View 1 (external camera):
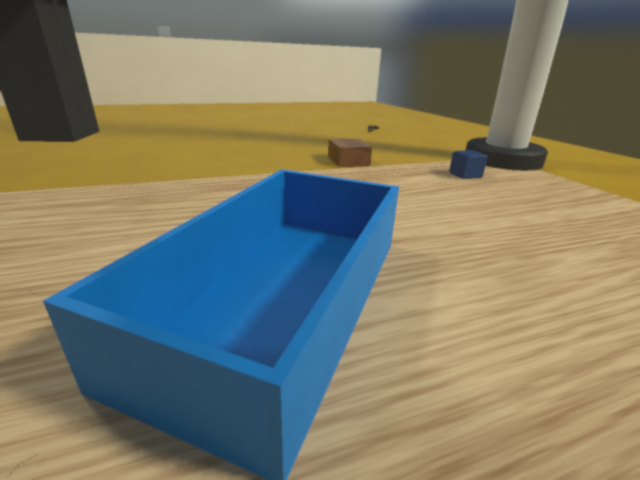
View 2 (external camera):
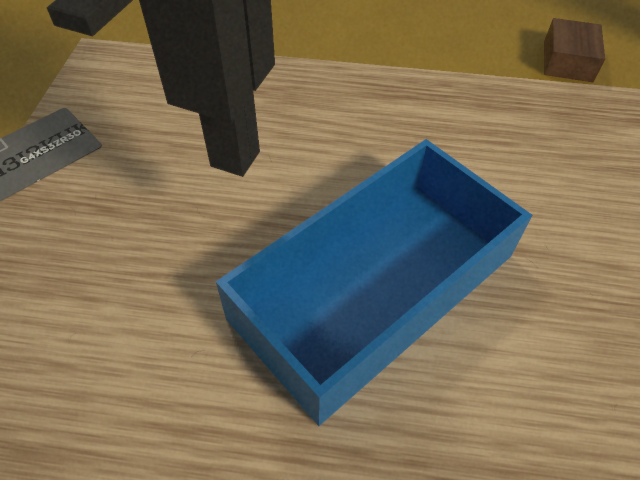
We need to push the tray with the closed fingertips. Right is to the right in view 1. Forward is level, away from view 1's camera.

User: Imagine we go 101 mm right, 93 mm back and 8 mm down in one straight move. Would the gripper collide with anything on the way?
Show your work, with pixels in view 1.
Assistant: Path of the gripper's tip: [62, 136] to [380, 353]
Height above the table: 77 mm to 69 mm
Nothing is in the way.
Answer: No
